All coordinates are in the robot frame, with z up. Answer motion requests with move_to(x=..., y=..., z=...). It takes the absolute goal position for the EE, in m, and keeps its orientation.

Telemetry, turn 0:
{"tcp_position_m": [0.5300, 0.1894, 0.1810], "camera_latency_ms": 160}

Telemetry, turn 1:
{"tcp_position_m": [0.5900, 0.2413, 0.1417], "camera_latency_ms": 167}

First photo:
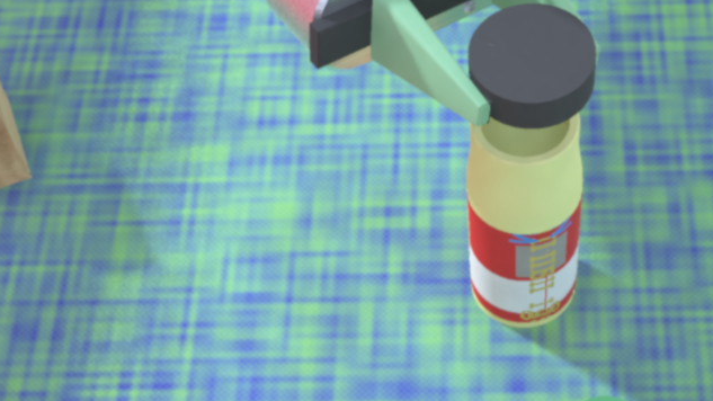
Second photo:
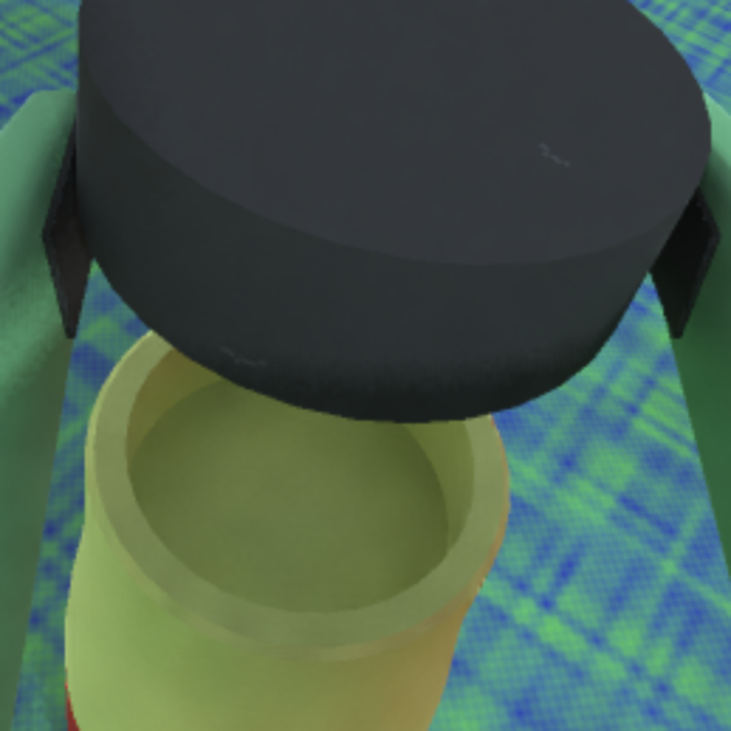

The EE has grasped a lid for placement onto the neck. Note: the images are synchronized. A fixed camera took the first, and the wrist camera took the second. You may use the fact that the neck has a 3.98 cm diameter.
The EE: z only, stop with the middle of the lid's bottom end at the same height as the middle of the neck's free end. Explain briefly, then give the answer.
Now at [0.5900, 0.2413, 0.1417]
Move by [0.0000, 0.0000, -0.0274]
x: 0.5900 + 0.0000 = 0.5900
y: 0.2413 + 0.0000 = 0.2413
z: 0.1417 - 0.0274 = 0.1143
Answer: move_to(x=0.5900, y=0.2413, z=0.1143)
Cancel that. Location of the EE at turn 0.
[0.5300, 0.1894, 0.1810]
